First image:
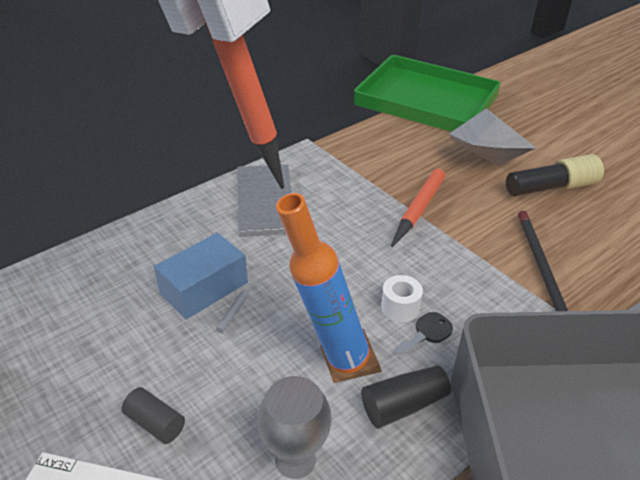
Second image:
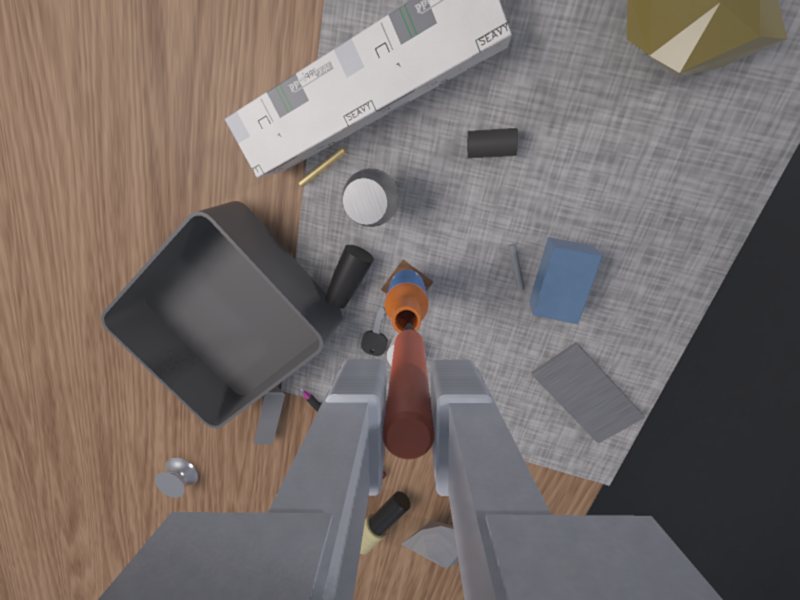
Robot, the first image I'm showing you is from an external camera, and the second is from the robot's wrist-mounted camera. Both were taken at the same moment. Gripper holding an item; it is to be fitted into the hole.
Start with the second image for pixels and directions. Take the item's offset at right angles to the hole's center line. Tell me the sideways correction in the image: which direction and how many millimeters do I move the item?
Left, 1.3 mm
